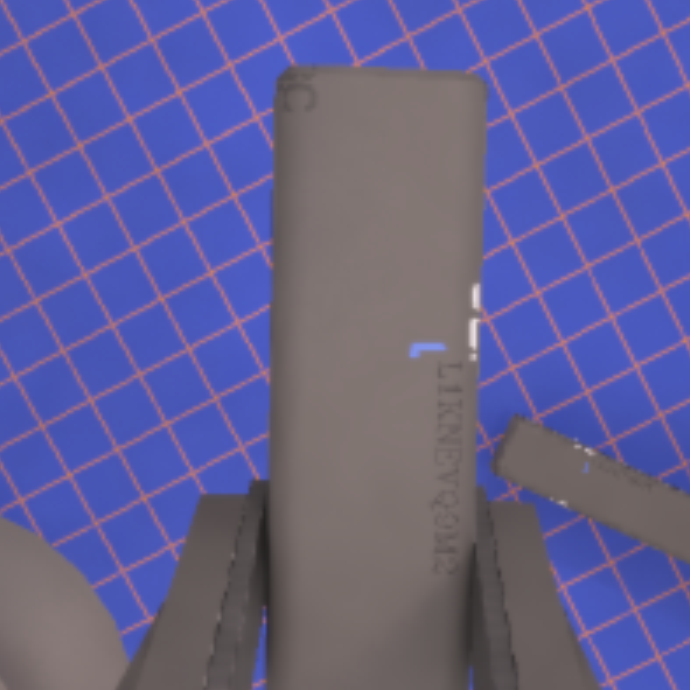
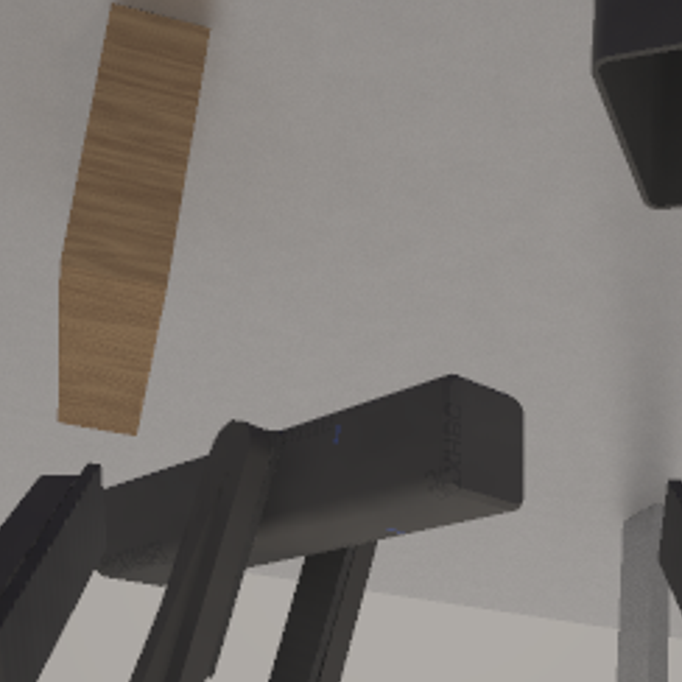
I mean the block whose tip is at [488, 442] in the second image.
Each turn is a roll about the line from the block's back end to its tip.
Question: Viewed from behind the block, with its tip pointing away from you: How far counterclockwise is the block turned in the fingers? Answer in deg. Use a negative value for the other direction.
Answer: -4.6
